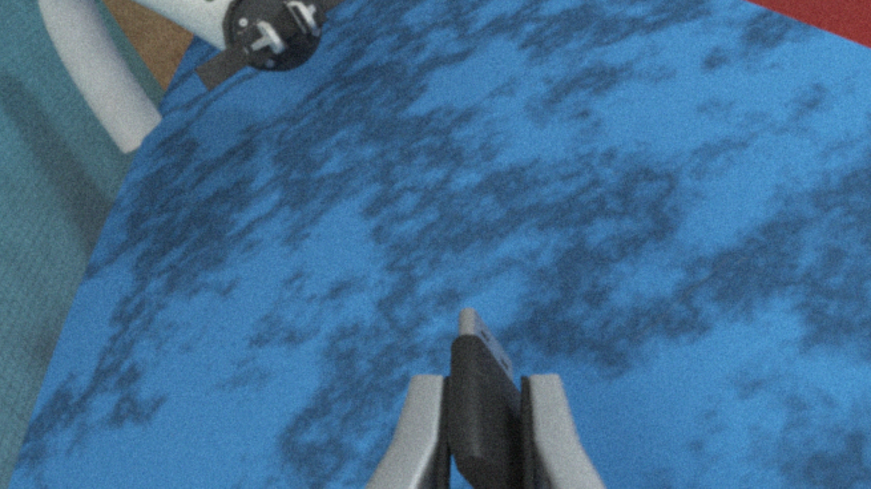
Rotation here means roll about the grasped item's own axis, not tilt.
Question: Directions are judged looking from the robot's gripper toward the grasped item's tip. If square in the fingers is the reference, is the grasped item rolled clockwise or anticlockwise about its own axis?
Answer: anticlockwise
